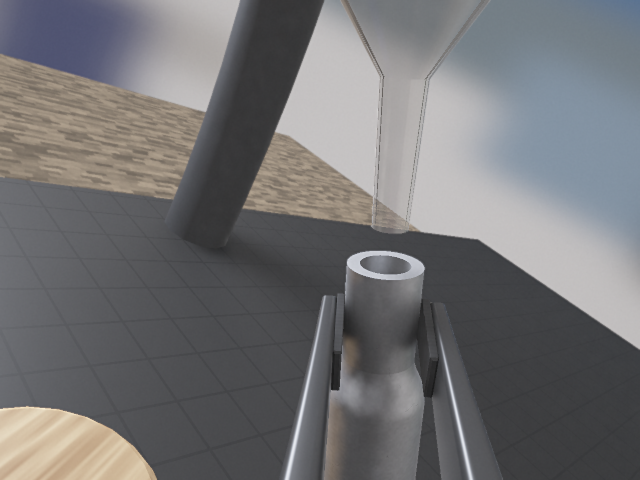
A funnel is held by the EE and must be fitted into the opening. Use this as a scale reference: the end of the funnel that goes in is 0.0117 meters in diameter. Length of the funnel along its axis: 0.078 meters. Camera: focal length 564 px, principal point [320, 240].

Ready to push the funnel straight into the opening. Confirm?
Yes. It's lined up and straight, so push it straight in.
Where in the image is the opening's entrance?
[385, 264]
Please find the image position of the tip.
[390, 227]
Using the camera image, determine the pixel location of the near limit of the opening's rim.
[384, 274]
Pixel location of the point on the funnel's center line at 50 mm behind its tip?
[410, 15]
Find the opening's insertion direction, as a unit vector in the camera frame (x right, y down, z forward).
[-0.04, 0.94, 0.33]
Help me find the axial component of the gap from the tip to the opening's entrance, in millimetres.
10.2 mm
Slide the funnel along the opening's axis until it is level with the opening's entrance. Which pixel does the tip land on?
[386, 264]
